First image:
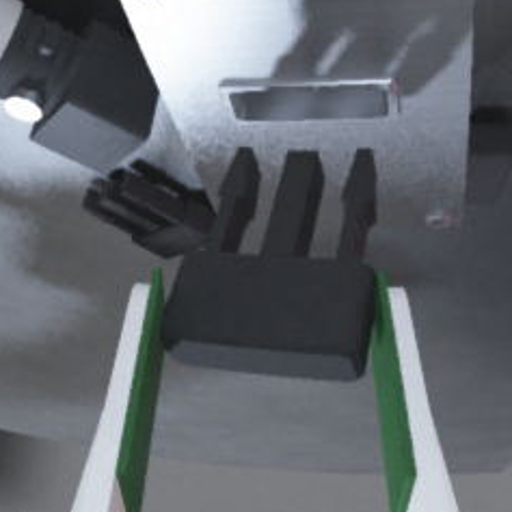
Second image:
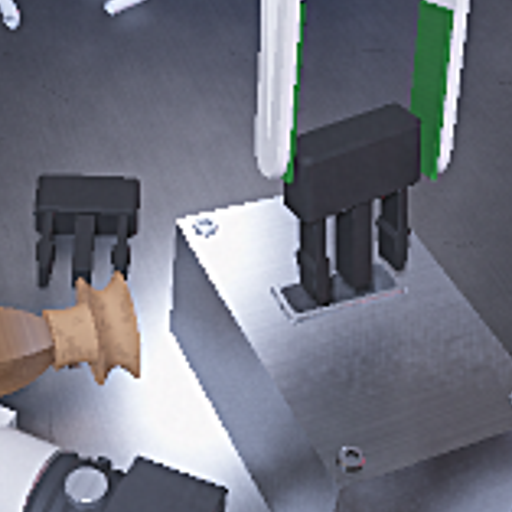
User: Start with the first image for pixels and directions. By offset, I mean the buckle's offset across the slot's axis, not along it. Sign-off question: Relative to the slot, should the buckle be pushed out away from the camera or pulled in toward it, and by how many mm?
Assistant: In toward the camera, 5.6 mm
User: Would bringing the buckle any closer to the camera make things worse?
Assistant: No
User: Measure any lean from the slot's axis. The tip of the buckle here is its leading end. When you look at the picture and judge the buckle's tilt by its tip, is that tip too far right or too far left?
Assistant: The tip is too far right.
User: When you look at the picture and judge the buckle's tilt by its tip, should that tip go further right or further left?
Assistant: The tip should go further left.
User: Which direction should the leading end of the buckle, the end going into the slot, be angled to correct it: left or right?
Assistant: left
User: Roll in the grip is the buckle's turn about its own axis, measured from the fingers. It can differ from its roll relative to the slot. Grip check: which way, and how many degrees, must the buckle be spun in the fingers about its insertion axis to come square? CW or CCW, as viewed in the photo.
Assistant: CW 13.2°
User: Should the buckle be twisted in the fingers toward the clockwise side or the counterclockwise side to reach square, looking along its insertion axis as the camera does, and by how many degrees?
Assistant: the clockwise side, 13.2 degrees
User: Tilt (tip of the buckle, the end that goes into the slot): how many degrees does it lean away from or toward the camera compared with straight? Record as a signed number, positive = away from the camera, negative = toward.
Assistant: 7.5°
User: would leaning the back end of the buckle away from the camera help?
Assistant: yes
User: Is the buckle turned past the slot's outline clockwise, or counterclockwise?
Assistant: counterclockwise
